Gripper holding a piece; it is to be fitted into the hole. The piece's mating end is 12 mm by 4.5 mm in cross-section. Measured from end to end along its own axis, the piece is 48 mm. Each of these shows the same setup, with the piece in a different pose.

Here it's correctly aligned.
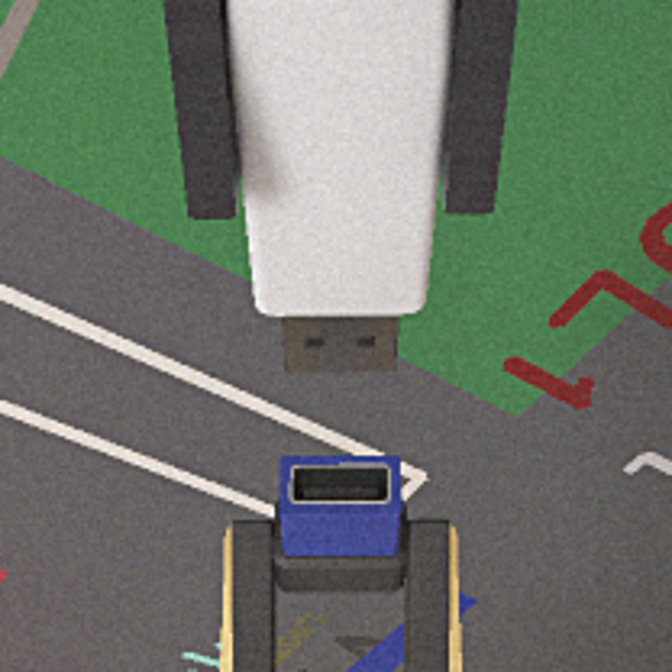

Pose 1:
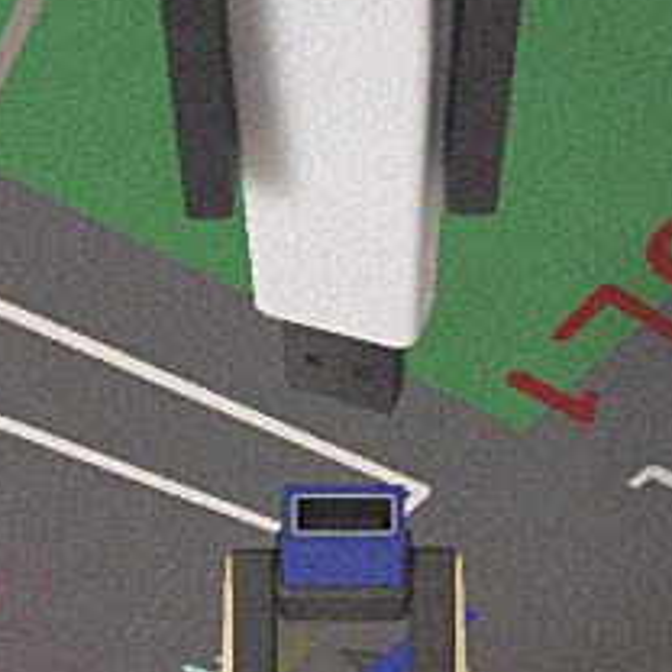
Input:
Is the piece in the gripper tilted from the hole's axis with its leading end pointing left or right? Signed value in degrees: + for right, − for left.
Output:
1.0
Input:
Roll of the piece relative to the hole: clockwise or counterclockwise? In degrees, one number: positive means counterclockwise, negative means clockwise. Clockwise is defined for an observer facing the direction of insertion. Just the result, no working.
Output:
-20.3
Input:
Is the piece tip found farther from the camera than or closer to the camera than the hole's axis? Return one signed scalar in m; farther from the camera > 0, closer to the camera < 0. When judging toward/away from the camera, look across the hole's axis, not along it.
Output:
0.0014
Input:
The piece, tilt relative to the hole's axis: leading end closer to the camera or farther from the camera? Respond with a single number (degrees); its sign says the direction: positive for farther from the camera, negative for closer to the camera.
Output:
-7.7
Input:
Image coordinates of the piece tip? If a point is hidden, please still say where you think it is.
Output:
(345, 387)

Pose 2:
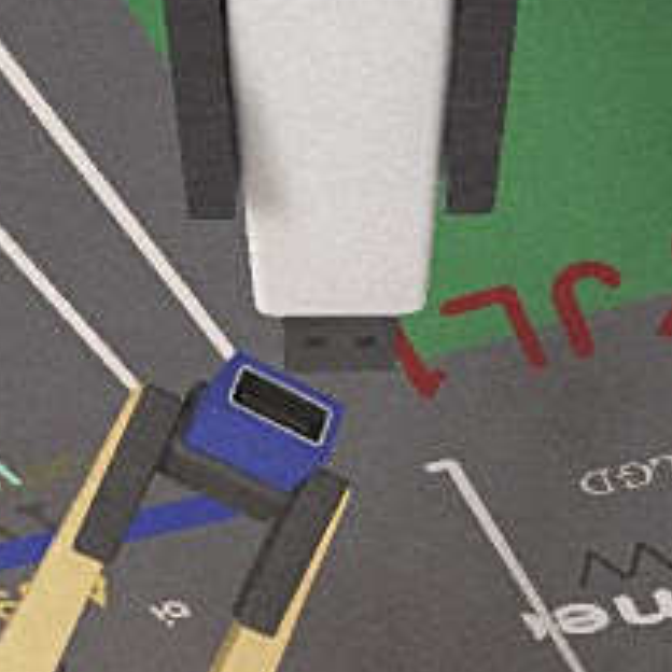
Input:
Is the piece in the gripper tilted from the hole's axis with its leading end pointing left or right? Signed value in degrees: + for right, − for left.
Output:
23.3
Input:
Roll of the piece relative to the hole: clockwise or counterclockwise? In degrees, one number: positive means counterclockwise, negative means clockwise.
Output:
16.9
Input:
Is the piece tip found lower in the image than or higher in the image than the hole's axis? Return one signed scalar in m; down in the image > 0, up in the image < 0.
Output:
0.0025
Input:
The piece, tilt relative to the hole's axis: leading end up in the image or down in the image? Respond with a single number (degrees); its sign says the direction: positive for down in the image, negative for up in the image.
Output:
9.9
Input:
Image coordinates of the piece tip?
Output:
(340, 356)

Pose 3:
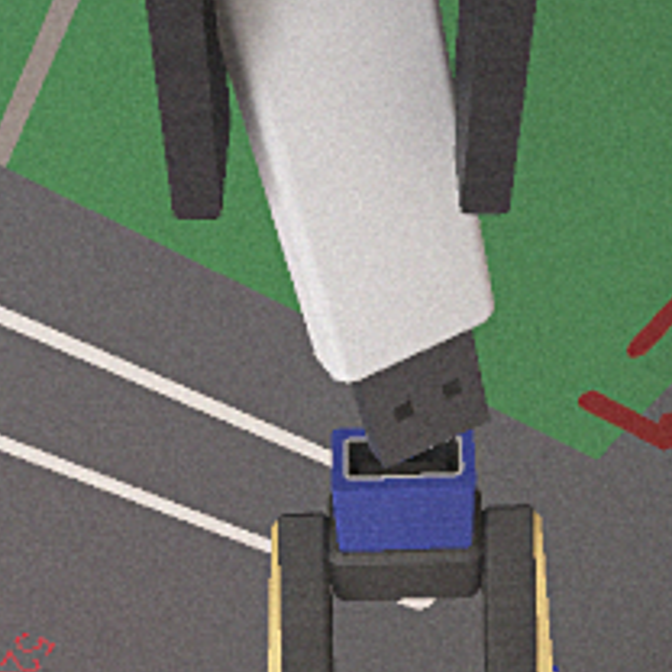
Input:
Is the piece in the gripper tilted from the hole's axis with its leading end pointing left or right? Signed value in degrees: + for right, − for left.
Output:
11.1
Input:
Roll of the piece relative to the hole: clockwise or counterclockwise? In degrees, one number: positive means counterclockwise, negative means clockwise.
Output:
24.9
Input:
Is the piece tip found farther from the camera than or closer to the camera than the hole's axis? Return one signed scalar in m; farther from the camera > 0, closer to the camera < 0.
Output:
-0.0045
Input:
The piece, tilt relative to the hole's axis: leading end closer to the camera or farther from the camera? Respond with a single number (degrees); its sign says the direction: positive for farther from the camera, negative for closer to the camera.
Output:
-17.3
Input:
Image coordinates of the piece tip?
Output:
(429, 435)

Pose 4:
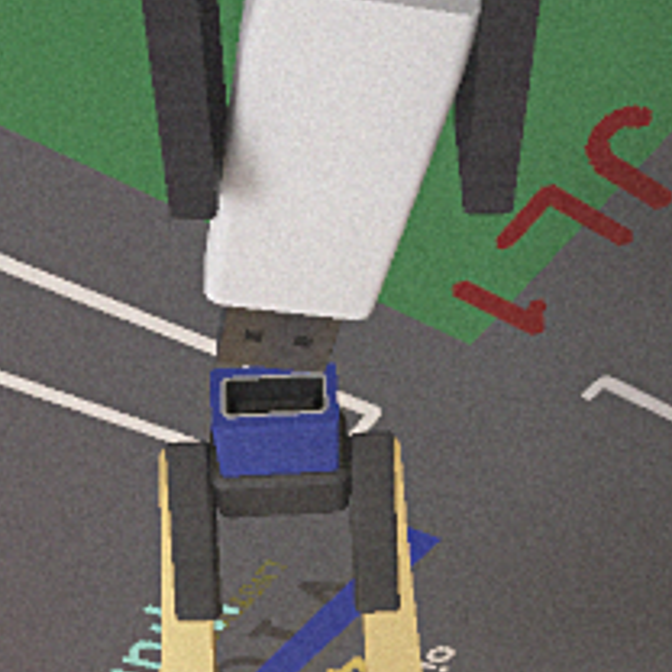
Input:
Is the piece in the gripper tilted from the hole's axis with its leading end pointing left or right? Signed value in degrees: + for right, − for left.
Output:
-11.9
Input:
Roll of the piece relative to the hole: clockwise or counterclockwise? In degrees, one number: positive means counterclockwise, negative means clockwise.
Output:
-2.9
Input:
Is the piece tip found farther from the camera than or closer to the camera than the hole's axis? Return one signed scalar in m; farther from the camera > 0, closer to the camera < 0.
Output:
-0.0062
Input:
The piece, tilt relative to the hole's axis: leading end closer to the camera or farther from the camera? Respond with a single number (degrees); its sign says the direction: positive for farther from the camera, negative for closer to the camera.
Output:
-0.1
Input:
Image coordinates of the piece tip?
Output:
(270, 351)

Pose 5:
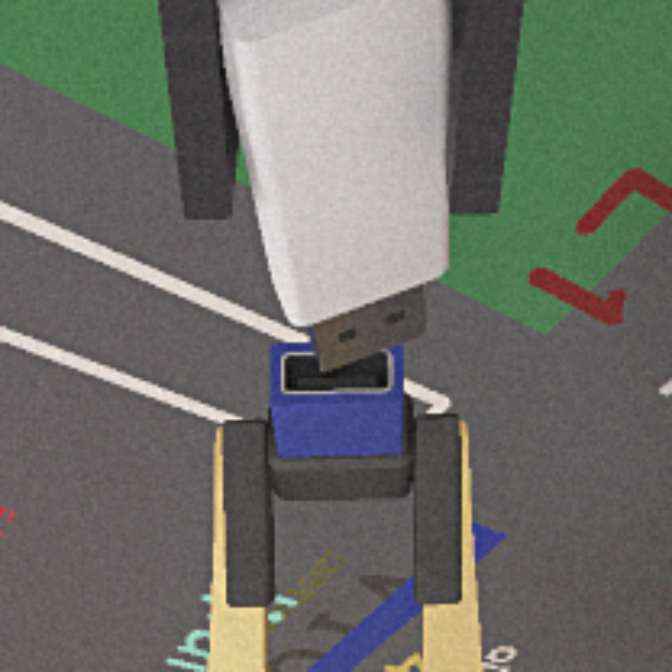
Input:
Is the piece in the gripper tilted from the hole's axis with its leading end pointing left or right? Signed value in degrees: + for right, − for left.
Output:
2.4
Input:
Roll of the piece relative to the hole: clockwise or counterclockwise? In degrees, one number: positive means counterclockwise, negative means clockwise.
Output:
19.5
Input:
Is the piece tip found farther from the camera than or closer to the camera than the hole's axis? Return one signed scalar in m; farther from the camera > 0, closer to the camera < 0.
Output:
-0.0035
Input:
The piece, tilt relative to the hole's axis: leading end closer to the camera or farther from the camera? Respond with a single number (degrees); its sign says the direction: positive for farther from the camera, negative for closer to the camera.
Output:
2.0
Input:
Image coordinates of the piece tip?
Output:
(366, 338)
